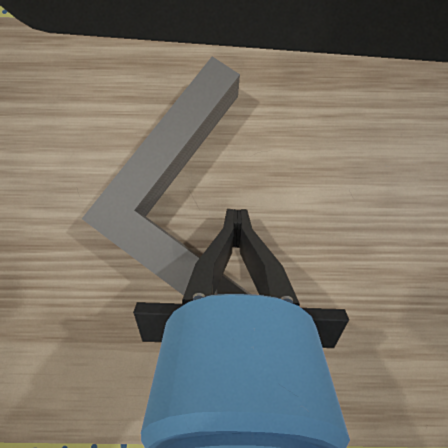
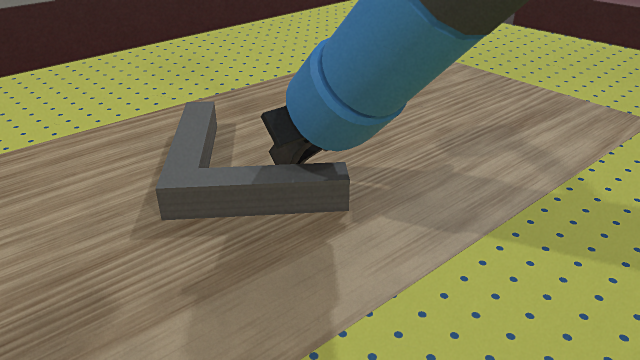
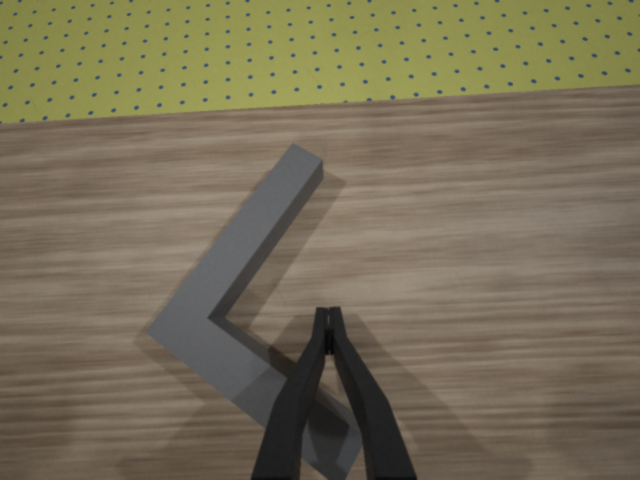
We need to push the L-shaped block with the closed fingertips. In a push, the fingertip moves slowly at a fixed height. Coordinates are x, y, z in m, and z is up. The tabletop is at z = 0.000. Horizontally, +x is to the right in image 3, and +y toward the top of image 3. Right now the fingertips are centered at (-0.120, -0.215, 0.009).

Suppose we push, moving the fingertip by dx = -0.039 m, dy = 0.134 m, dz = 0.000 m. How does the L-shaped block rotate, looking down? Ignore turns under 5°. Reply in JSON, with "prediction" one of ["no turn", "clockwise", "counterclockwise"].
{"prediction": "counterclockwise"}
